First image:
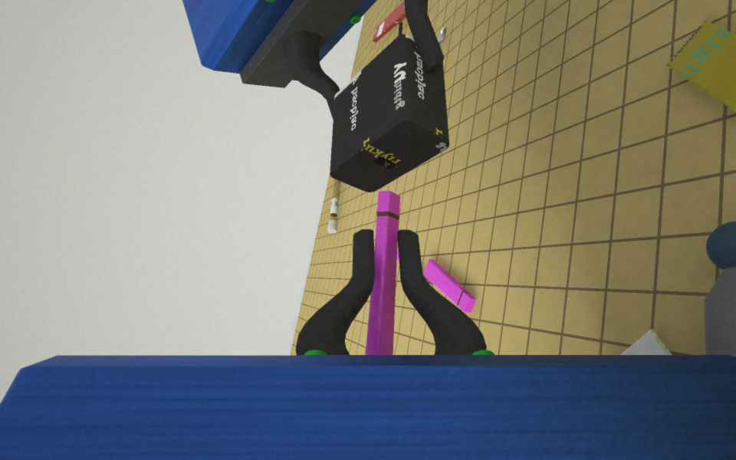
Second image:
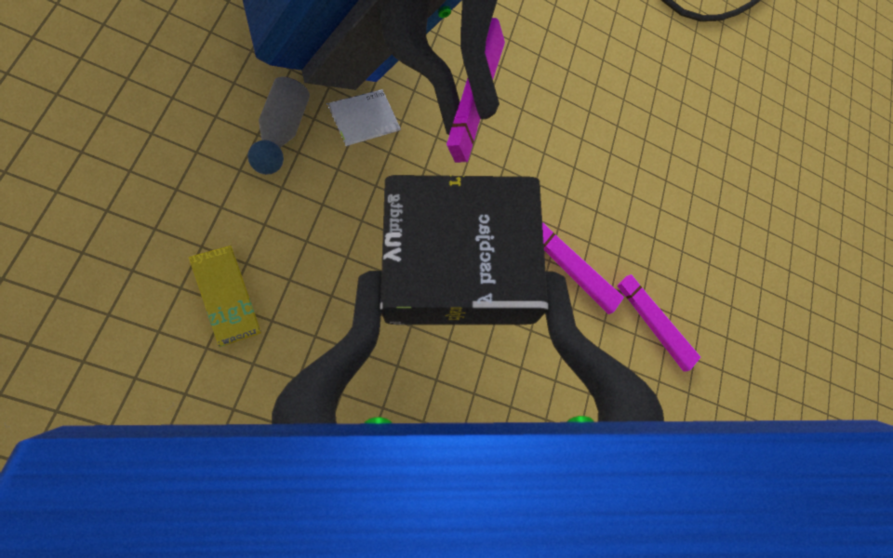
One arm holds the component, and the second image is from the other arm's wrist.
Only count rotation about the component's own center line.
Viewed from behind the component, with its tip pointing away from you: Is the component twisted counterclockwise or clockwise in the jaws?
Counterclockwise
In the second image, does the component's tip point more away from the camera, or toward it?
Toward
